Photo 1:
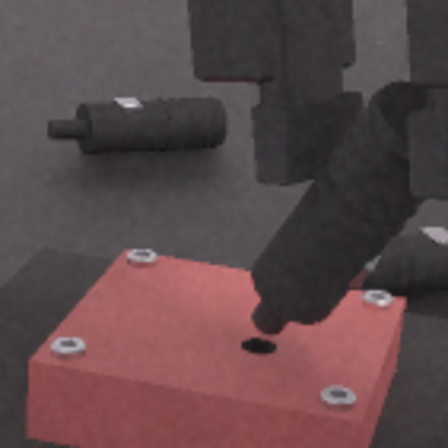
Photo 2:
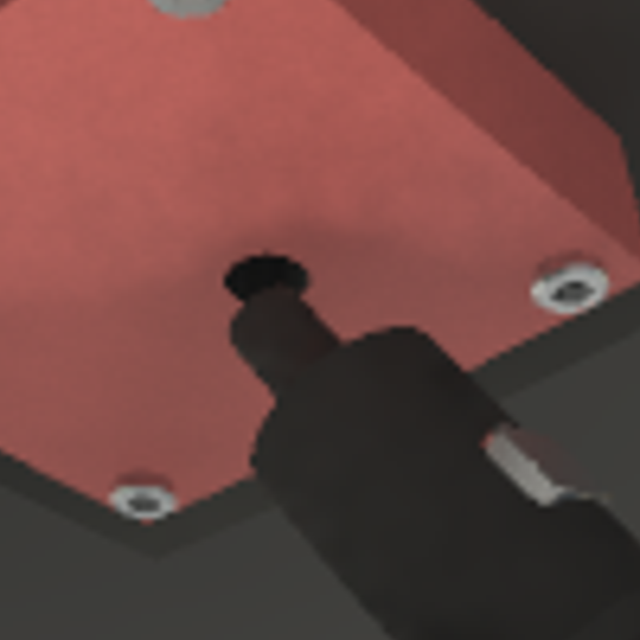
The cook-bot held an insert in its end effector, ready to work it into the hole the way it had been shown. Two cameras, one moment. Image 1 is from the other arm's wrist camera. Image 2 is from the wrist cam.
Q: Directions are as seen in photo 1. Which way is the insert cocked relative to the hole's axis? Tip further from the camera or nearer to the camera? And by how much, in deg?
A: 23° further
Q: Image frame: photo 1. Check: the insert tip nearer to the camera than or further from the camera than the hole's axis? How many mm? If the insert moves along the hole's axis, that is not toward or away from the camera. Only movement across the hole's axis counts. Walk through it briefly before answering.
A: Photo 1: tip at (266, 321), hole at (259, 346)
Photo 2: tip at (263, 317), hole at (267, 280)
Let g be the gap along the axis, d the offset away from photo 1's camera, and s the offset to the right in photo 1
s ≈ 0.9 mm
In photo 1 it looks 5.0 mm out along the axis: 0.9 g + 0.45 d = 5.0
In photo 2 it looks -0.5 mm across the axis (right is positive): -0.78 d + 0.63 s = -0.5
Solving: g = 4.9 mm, d = 1.4 mm
So: 1.4 mm further
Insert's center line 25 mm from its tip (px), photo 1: (325, 245)
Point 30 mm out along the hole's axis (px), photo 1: (274, 205)
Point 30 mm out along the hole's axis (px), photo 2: (290, 608)
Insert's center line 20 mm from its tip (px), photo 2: (415, 488)
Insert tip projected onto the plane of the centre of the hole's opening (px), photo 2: (261, 269)
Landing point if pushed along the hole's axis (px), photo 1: (264, 343)
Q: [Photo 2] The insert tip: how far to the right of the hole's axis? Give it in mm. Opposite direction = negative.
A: -0.5
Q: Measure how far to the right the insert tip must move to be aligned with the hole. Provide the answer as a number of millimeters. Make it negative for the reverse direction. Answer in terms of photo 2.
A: 0.5
